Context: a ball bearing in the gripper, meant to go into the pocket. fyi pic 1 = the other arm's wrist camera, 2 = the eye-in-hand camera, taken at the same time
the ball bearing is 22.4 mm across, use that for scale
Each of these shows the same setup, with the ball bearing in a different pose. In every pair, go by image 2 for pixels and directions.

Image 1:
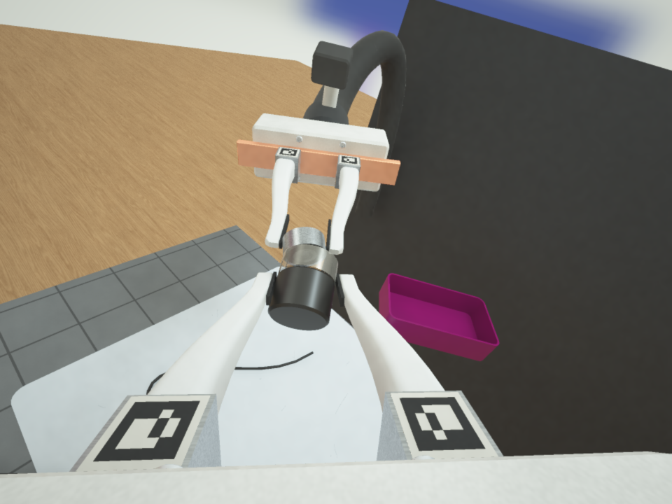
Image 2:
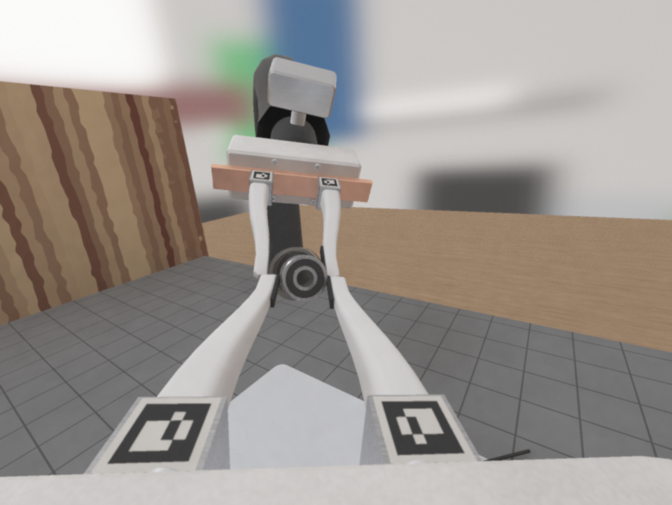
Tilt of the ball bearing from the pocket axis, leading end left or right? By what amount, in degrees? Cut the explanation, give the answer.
15° left
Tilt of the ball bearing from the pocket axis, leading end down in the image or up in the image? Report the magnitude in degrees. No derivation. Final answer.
0°
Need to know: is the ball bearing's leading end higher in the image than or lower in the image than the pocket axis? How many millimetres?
1.1 mm lower

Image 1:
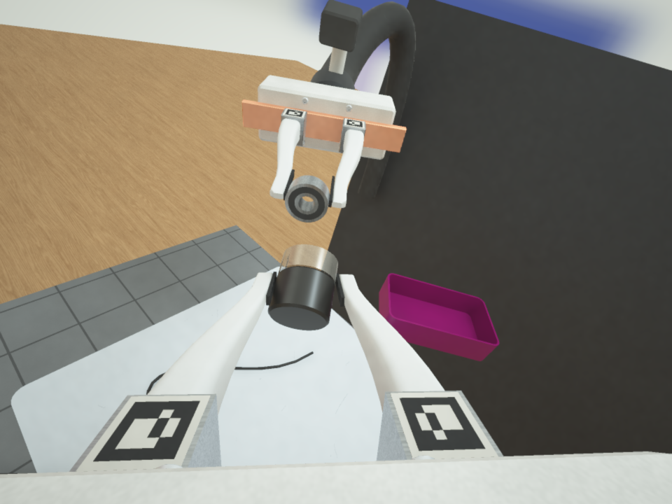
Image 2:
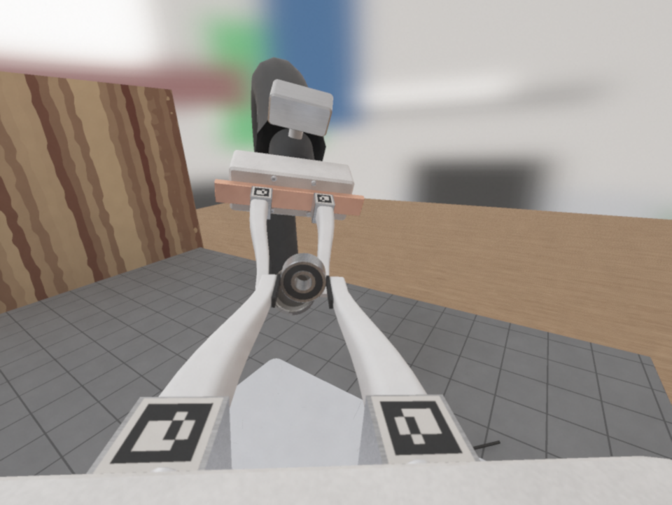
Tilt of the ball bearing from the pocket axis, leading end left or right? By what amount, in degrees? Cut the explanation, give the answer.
1° left
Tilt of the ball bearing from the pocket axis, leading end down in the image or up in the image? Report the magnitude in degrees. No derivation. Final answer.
18° up
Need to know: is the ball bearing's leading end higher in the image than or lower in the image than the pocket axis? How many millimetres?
13.9 mm higher

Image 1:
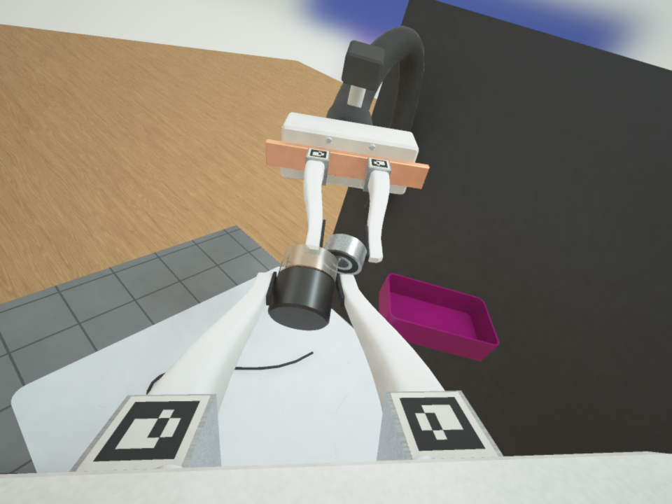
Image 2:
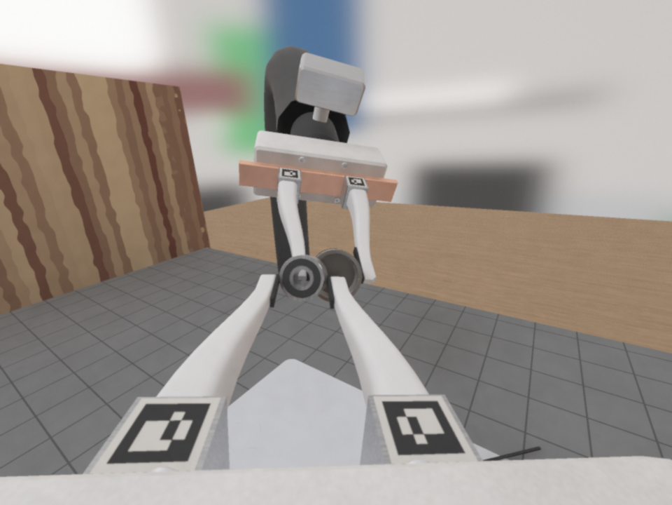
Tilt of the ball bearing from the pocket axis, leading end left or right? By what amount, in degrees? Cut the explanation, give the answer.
10° right
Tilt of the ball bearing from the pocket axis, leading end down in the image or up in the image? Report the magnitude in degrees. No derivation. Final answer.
2° down

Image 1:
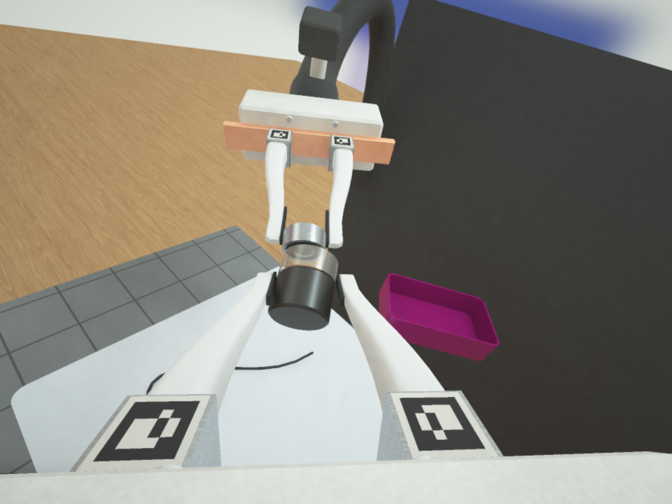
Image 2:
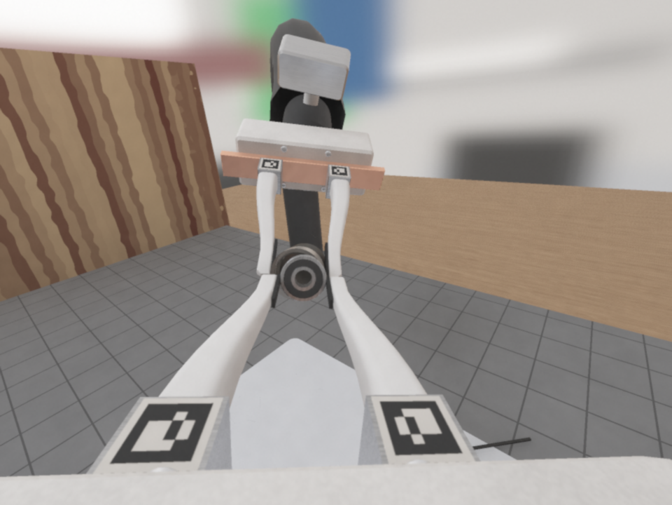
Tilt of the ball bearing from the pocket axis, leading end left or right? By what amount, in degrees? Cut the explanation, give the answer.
8° left
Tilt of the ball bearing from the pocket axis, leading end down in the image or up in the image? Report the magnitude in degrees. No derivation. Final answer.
4° down
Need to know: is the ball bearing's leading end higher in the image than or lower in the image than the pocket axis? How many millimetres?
0.2 mm higher

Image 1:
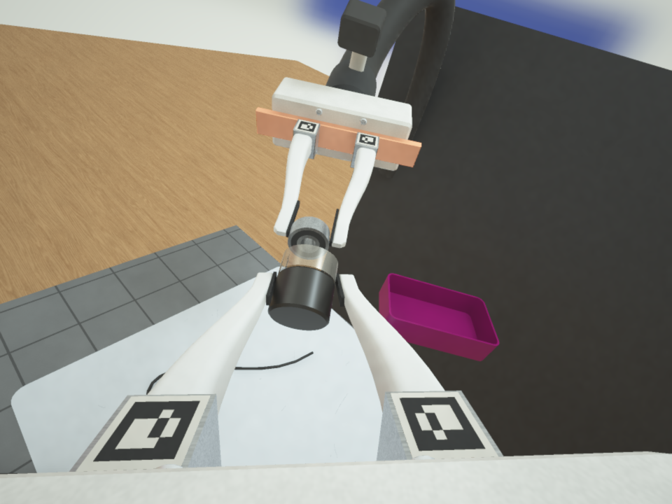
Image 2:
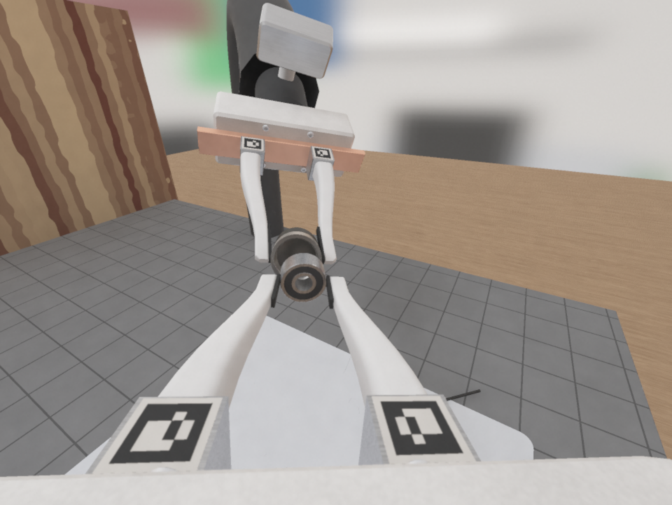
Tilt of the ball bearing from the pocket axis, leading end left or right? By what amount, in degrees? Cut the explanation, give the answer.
2° left
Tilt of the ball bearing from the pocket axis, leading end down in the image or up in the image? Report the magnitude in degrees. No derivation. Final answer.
15° up
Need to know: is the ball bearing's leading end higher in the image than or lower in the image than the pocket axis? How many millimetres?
4.0 mm lower

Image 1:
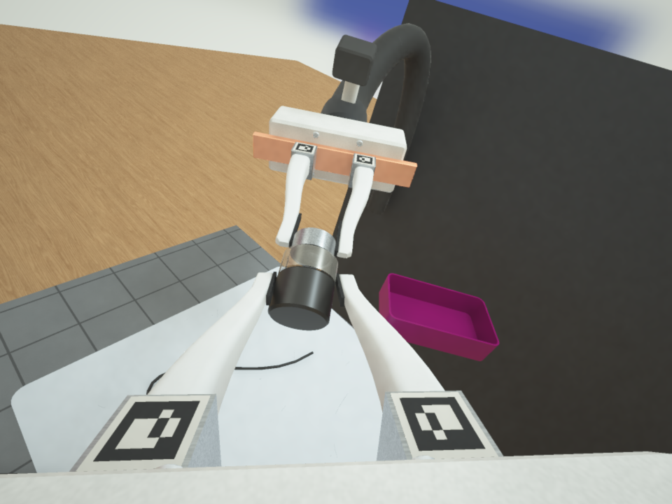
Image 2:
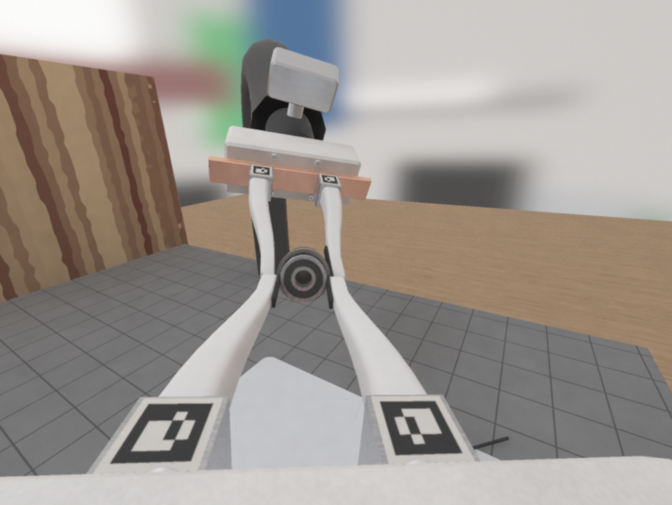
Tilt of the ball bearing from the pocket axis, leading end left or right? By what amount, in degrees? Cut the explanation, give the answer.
0°
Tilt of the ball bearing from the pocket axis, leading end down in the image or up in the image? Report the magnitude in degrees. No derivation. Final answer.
0°
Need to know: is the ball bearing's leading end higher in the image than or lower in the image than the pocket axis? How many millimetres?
0.0 mm
